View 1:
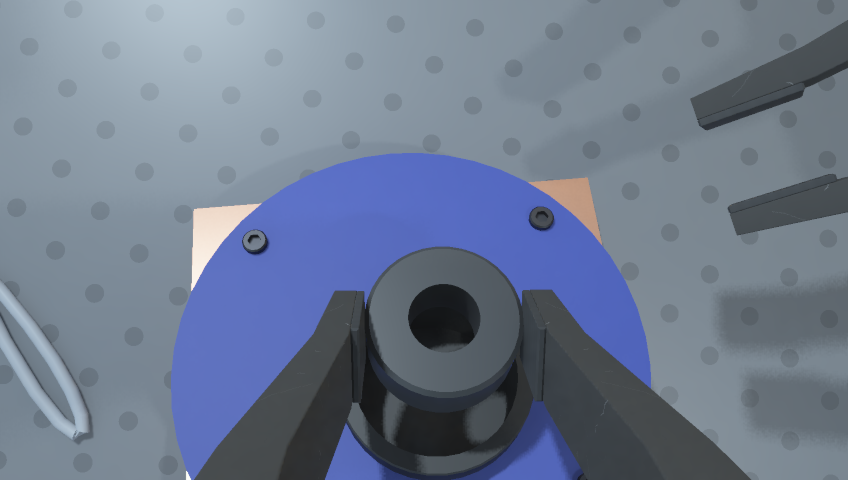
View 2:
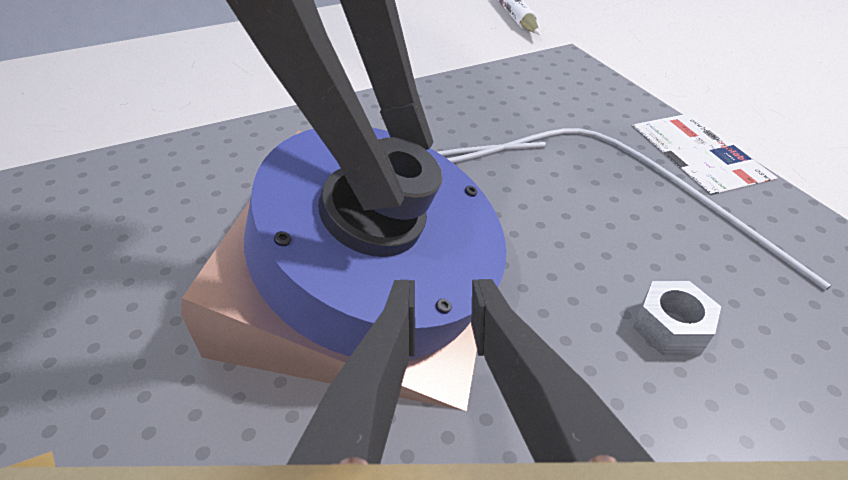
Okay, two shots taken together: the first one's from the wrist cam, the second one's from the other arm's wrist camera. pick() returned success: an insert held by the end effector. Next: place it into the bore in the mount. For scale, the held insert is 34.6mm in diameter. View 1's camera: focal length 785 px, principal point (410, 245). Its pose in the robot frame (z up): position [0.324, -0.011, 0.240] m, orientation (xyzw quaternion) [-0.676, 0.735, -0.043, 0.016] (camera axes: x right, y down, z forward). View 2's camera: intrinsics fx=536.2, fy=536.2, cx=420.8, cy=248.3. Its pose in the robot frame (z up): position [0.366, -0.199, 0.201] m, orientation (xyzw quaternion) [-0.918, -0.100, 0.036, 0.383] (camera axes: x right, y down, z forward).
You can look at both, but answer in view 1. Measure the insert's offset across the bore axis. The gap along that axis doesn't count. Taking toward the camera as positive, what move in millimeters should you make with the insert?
4.7 mm
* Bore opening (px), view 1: (435, 372)
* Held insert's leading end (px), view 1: (441, 338)
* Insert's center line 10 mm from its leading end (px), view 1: (443, 324)
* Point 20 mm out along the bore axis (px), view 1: (438, 347)
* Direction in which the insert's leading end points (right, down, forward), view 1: [-0.01, 0.42, 0.91]
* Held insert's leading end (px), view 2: (393, 188)
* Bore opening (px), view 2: (376, 202)
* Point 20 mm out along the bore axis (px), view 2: (390, 170)
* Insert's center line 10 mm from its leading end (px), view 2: (400, 172)
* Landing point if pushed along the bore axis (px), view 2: (384, 208)
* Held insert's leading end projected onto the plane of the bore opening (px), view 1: (439, 354)
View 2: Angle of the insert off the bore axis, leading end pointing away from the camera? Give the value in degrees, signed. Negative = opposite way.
1
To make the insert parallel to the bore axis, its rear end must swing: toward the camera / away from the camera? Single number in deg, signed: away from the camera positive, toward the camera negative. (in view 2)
1
